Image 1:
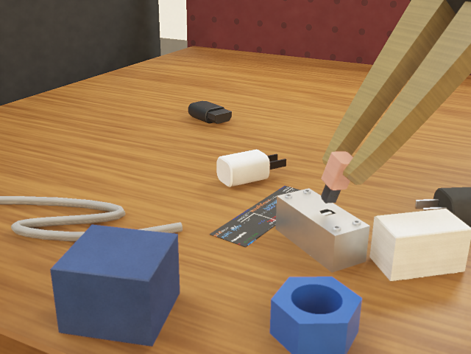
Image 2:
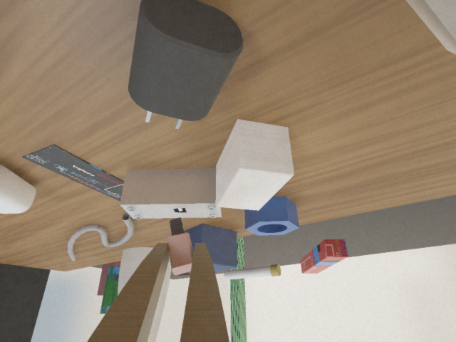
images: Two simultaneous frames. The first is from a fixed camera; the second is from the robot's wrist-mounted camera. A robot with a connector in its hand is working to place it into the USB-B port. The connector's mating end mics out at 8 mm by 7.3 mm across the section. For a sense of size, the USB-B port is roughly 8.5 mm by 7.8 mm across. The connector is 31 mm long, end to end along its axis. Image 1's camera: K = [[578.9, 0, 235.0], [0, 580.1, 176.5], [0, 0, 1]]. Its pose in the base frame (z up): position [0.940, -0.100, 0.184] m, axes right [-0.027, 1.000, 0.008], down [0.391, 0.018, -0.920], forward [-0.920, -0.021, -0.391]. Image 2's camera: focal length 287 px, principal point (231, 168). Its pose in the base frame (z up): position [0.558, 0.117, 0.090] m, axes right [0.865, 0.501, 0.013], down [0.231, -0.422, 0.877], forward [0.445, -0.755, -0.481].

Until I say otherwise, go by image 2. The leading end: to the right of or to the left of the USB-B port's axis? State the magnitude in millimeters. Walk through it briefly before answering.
Leading end at (175, 221), USB-B port at (179, 210)
Gap along the axis ≈ 7.5 mm
Pushed straight in, it lands at (176, 210)
Its miss has a component of 3.2 px to the left
Scale that way ≈ 1.58 px/mm
Offset = 3.2 / 1.58 = 2.0 mm
=> left, 2.0 mm

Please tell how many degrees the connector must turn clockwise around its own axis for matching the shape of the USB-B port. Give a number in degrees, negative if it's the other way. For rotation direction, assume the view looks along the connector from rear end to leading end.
-2

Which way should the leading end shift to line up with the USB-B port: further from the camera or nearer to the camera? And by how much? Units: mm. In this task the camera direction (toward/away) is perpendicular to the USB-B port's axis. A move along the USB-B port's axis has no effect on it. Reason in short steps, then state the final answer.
Image 2: leading end at (175, 221), USB-B port at (179, 210)
Image 1: leading end at (327, 199), USB-B port at (327, 212)
Let g be the gap along the axis, d the offset away from image 2's camera, and s the offset to the right in image 2
s ≈ -2.0 mm
In image 2 it looks 6.8 mm out along the axis: 0.94 g + 0.35 d = 6.8
In image 1 it looks -0.4 mm across the axis (right is positive): -0.88 d + 0.47 s = -0.4
Solving: g = 7.5 mm, d = -0.6 mm
=> further, 0.6 mm

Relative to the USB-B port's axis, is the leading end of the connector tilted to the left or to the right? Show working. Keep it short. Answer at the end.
Leading end at (175, 221)
30 mm back along its center line: (183, 267)
If it were straight, that would be at (171, 271)
The difference has a component of 11.8 px to the right
At about 1.77 px/mm, that's 11.8 / 1.77 = 6.7 mm
Its rear end leans asin(6.7 / 30) = 13° that way, so its leading end points to the left
=> left

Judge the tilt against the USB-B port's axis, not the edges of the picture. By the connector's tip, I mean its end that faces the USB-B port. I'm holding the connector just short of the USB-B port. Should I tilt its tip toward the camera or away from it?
Toward the camera.

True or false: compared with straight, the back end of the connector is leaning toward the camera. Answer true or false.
true
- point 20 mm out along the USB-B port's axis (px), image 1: (329, 182)
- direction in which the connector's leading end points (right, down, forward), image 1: [-0.25, 0.82, 0.52]
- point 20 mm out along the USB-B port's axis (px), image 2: (177, 241)
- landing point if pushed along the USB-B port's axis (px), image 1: (326, 210)

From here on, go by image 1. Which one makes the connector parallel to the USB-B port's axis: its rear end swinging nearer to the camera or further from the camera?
further

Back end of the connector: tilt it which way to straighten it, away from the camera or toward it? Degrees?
Away from the camera, 7°
